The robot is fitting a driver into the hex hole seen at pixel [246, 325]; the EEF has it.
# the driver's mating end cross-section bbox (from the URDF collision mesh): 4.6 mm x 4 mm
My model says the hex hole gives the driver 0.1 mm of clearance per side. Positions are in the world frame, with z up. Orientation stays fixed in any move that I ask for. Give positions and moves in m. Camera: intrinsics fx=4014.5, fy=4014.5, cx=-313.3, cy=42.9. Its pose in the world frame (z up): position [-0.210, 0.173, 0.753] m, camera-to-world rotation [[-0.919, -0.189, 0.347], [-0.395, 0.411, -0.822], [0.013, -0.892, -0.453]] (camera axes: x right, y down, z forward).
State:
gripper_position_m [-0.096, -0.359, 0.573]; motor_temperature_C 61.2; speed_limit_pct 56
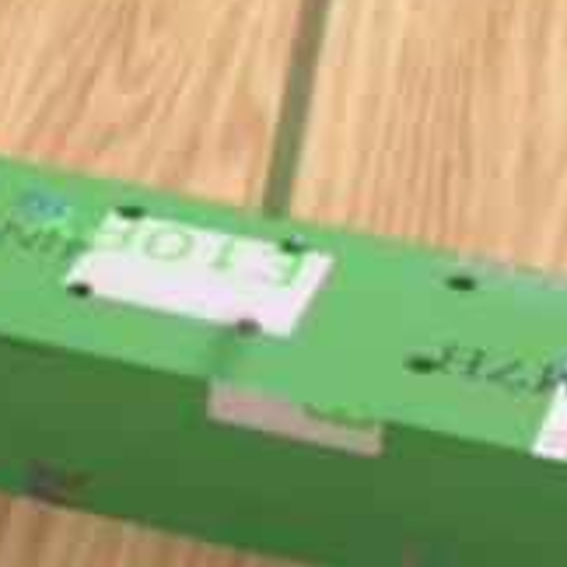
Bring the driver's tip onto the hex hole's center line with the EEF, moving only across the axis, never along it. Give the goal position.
[-0.097, -0.344, 0.573]
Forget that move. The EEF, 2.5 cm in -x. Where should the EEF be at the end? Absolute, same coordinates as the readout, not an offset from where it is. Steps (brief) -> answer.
Now at [-0.096, -0.359, 0.573]
Move by [-0.025, 0.000, 0.000]
x: -0.096 - 0.025 = -0.121
y: -0.359 + 0.000 = -0.359
z: 0.573 + 0.000 = 0.573
=> [-0.121, -0.359, 0.573]
